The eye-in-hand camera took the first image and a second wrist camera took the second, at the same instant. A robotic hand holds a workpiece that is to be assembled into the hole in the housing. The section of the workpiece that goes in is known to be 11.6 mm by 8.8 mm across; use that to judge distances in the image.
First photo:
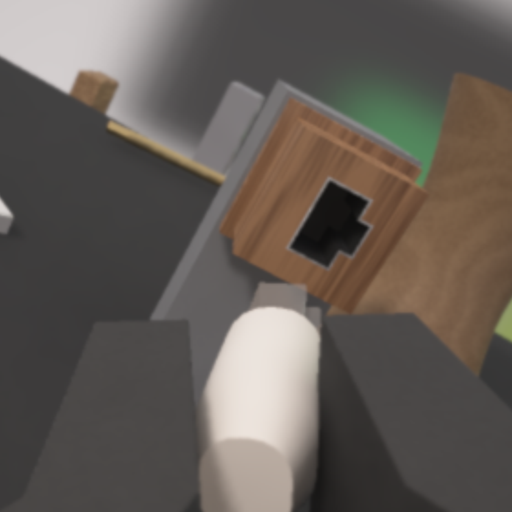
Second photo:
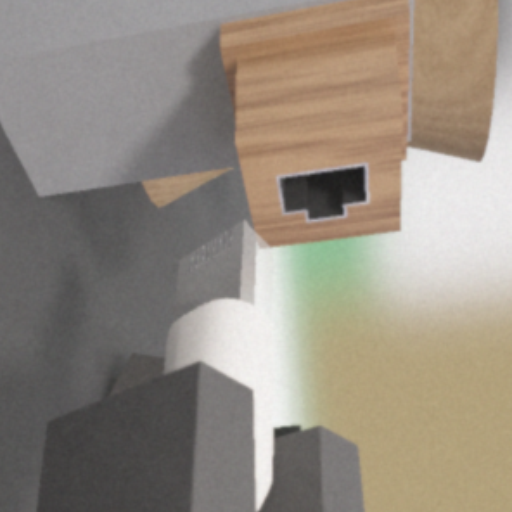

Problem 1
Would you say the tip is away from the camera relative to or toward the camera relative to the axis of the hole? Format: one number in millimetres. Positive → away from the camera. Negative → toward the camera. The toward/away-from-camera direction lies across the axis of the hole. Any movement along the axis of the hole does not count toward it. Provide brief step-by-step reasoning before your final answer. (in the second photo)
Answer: The second photo: tip at [225, 254], hole at [323, 189]
The first photo: tip at [281, 321], hole at [328, 224]
Let g be the gap along the axis, d the offset away from the second photo's camera, and s the offset to the right in the second photo
s ≈ -13.9 mm
In the second photo it looks 7.1 mm out along the axis: 0.71 g + 0.7 d + 0.05 s = 7.1
In the first photo it looks 9.9 mm out along the axis: 0.27 g + 0.85 d - 0.46 s = 9.9
Solving: g = 10.1 mm, d = 0.9 mm
=> 0.9
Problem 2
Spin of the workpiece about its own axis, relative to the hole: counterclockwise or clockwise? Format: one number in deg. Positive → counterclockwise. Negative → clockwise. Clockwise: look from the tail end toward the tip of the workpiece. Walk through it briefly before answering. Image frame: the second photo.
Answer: Across its tip, its midline runs from [194, 273] to [259, 234]
Matched to the hole, that would run from [185, 259] to [266, 249]
So it's rolled about 28° counterclockwise
=> 28
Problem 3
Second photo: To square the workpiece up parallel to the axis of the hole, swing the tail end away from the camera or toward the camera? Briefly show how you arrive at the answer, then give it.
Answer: If it were straight, the workpiece would be seen about 49° from end-on
It's seen about 42° from end-on
Its tail end leans 49 - 42 = 7° toward the camera, so its tip points away from the camera
=> Away
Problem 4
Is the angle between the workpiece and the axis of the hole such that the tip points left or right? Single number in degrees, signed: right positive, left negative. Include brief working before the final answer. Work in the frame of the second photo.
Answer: Tip at [225, 254]
20 mm back along its center line: [218, 363]
If it were straight, that would be at [223, 375]
The difference has a component of 3.4 px left
At about 7.69 px/mm, that's 3.4 / 7.69 = 0.4 mm
Its tail end leans asin(0.4 / 20) = 1° that way, so its tip points right
=> 1
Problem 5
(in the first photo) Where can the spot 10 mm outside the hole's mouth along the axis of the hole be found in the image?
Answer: [336, 242]
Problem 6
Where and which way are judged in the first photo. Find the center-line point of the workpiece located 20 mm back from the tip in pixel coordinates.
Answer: [269, 376]
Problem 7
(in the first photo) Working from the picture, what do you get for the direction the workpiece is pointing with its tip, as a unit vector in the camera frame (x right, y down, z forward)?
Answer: [0.21, -0.28, 0.94]
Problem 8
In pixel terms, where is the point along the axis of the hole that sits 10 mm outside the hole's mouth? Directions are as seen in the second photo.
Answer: [325, 245]
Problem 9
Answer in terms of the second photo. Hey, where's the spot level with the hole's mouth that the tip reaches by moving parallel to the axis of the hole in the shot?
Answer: [226, 199]
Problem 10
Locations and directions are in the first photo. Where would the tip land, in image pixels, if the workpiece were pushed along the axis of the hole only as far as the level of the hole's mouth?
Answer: [278, 297]
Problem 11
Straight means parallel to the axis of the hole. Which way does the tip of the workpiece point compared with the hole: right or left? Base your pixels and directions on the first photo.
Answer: Right
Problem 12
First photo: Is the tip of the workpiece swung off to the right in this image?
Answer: Yes.
